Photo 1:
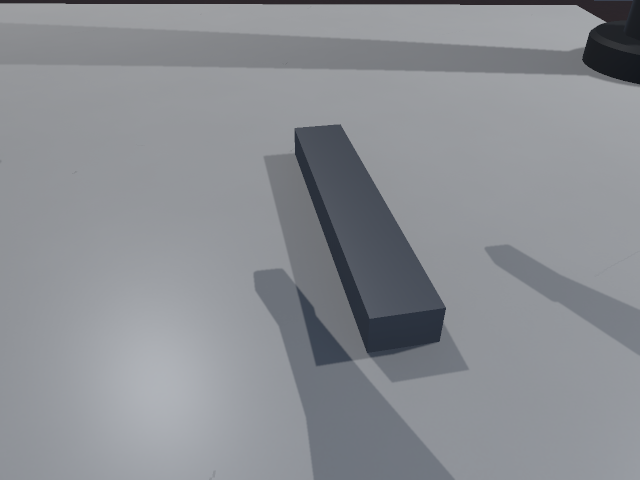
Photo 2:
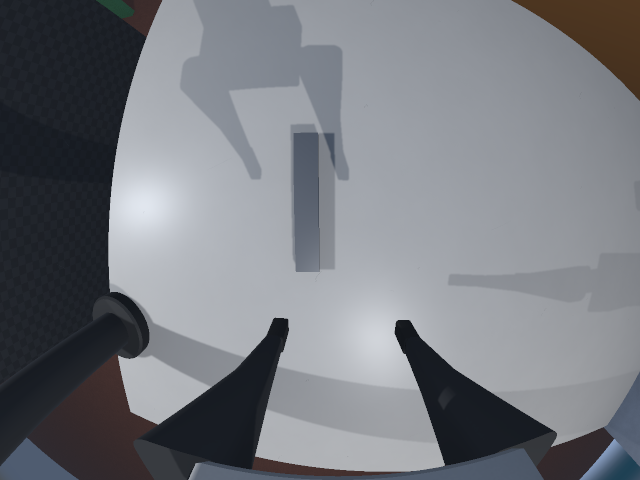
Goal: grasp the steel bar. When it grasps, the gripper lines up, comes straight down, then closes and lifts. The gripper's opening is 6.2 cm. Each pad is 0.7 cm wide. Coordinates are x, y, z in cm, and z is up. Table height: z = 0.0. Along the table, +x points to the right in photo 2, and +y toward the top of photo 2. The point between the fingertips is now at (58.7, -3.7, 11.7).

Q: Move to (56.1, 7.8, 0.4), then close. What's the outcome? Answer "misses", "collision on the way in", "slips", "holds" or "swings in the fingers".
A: holds
